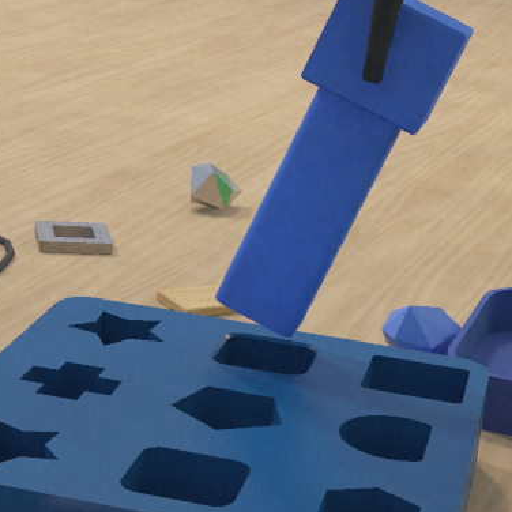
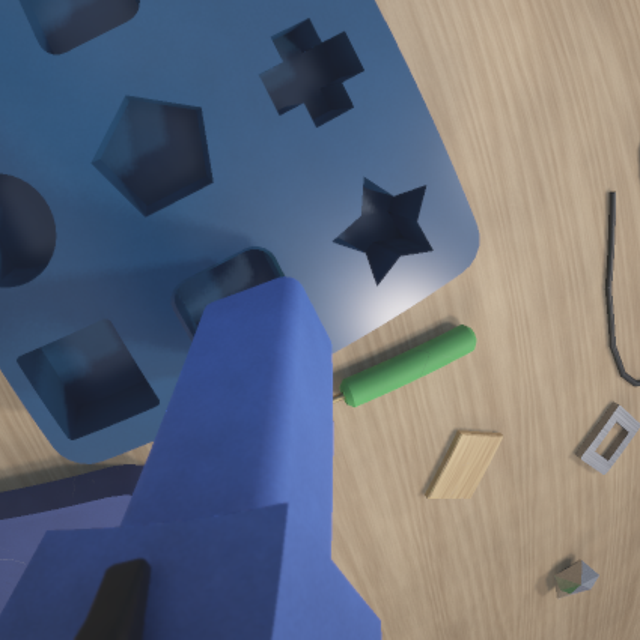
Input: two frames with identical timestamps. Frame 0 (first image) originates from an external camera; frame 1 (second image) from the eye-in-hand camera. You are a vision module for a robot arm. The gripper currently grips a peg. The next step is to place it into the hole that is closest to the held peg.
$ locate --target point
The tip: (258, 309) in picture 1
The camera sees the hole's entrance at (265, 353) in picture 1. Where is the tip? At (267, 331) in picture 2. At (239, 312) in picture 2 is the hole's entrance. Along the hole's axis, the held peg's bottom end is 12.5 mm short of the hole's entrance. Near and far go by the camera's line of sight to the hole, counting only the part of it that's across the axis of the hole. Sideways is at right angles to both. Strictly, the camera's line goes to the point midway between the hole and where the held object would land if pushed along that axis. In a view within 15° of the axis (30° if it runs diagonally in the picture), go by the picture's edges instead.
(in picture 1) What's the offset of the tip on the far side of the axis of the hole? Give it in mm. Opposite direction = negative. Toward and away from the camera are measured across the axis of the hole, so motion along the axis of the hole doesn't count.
4.4

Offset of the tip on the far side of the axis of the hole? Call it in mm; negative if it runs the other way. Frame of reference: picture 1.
4.4

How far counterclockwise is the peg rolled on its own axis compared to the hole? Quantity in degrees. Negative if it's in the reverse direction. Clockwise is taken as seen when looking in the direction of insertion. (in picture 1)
0.0

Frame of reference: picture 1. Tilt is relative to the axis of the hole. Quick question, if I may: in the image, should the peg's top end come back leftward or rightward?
It should come back 20.1° leftward.

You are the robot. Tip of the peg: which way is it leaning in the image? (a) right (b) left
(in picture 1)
b
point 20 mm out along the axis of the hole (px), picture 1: (271, 292)
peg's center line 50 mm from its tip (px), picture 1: (329, 169)
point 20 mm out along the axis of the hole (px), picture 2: (251, 338)
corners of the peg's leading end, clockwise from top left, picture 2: (196, 307), (294, 271), (337, 353), (243, 383)
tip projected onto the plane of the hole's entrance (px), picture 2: (259, 316)
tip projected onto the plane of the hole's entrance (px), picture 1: (254, 347)

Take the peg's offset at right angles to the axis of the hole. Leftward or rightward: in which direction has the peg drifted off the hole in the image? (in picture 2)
Rightward

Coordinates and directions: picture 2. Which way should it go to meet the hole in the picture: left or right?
Left
